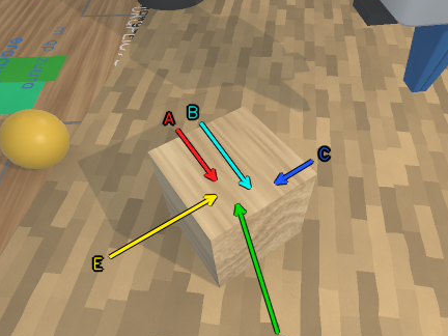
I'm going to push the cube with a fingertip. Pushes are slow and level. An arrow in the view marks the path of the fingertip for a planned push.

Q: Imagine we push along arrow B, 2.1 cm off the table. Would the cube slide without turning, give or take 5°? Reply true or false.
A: false

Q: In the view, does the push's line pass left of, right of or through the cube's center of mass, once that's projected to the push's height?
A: Right of it

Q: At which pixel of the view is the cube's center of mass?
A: [232, 196]

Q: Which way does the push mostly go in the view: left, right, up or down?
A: down
